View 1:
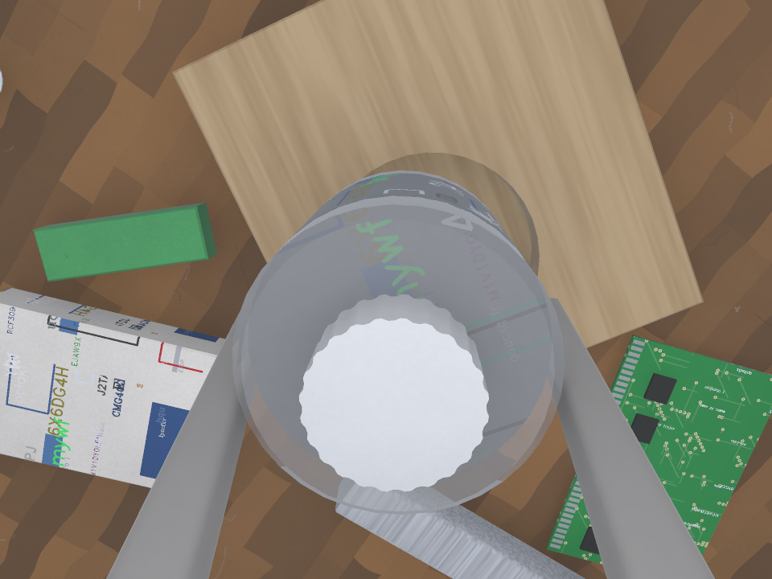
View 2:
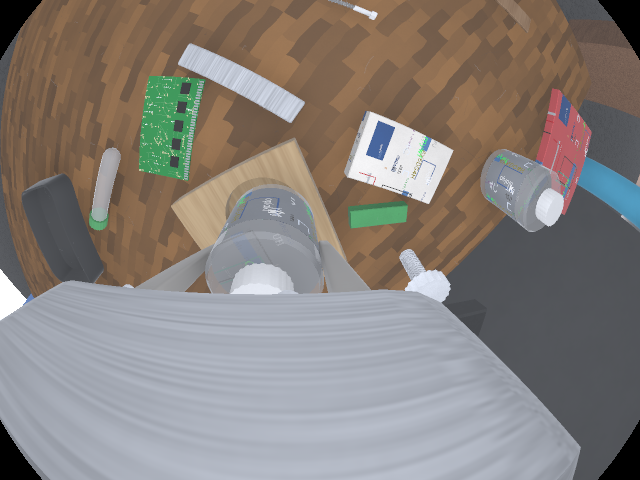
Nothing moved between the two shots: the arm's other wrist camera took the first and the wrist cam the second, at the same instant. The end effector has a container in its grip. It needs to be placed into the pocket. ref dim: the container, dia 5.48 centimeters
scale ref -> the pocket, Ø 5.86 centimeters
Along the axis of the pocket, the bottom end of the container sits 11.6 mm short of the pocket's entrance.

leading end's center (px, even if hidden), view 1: (403,278)
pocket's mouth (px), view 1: (431,262)
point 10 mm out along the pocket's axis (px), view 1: (433,270)
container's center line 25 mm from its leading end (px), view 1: (401,307)
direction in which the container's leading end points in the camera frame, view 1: [0.04, -0.27, 0.96]
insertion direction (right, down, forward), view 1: [0.01, -0.25, 0.97]
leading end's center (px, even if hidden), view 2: (272,222)
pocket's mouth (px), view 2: (264,216)
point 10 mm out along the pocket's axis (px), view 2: (262,223)
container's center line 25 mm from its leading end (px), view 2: (269,242)
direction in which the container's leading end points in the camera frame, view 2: [-0.10, -0.53, 0.84]
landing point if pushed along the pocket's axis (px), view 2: (274,214)
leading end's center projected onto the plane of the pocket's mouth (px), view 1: (403,268)

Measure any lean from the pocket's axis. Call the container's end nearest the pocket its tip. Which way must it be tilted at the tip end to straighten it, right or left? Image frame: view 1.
left

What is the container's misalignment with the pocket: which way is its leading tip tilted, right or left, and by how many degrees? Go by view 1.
Right, 2 degrees

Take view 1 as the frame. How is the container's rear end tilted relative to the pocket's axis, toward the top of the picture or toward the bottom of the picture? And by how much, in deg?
1 degree down

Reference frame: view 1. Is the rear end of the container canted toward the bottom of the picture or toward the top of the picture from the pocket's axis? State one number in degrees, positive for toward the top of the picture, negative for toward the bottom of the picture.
-1

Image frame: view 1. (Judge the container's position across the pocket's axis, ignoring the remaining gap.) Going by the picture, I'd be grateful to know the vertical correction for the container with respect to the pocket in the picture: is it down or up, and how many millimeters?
Up, 1.7 mm

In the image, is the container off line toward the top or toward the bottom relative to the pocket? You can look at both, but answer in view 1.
Toward the bottom

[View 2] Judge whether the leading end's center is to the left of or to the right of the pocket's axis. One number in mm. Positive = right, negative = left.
+6.7

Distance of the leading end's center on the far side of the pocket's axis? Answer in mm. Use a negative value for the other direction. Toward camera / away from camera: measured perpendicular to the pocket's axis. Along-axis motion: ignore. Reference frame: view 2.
-3.9

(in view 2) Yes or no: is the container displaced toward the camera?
Yes
